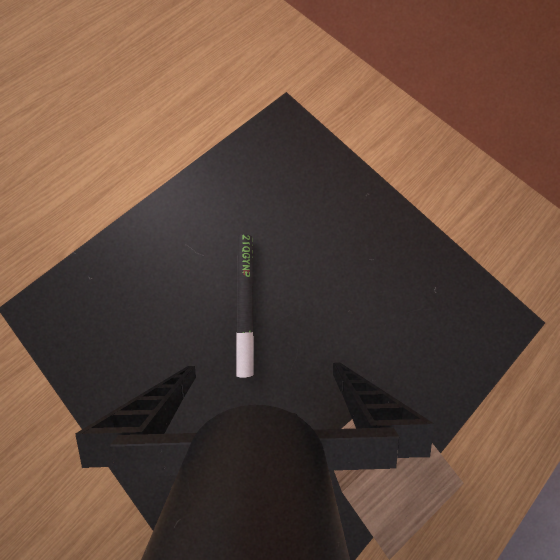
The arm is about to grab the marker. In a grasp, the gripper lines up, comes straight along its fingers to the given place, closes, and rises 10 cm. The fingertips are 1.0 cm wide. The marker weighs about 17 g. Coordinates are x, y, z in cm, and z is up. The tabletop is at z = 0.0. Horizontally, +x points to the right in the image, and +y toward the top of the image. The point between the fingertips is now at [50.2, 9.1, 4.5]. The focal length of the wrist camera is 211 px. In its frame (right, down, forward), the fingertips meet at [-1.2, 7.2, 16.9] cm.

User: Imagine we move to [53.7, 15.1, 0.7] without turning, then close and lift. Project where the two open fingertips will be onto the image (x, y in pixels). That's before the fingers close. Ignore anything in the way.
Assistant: [248, 300] and [354, 298]

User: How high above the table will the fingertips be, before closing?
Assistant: 0.7 cm

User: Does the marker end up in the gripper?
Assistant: No

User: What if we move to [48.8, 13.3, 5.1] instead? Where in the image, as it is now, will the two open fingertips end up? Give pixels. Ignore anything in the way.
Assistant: [178, 317] and [315, 315]

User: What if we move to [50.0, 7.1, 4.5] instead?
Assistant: [191, 398] and [332, 395]

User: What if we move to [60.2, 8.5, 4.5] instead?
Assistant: [320, 378] and [456, 375]

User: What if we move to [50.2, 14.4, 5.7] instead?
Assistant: [194, 303] and [334, 300]
